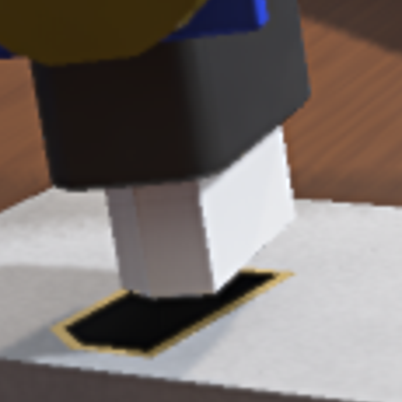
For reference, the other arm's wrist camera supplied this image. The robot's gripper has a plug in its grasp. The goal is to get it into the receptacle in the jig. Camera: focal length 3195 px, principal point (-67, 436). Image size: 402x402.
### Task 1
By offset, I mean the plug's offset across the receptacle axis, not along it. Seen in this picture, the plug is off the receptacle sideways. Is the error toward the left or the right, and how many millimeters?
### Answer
Toward the right, 3.6 mm
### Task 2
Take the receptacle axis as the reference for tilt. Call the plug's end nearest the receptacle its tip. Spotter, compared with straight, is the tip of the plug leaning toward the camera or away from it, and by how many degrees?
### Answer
Toward the camera, 2°
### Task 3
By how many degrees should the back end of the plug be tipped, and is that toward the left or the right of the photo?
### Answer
6°, toward the right.
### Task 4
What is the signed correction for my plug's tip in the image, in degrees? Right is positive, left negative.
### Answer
-6°
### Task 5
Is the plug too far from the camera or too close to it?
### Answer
Too far from the camera, by 2.3 mm.
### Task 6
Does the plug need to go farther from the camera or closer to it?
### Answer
Closer to the camera, by 2.3 mm.
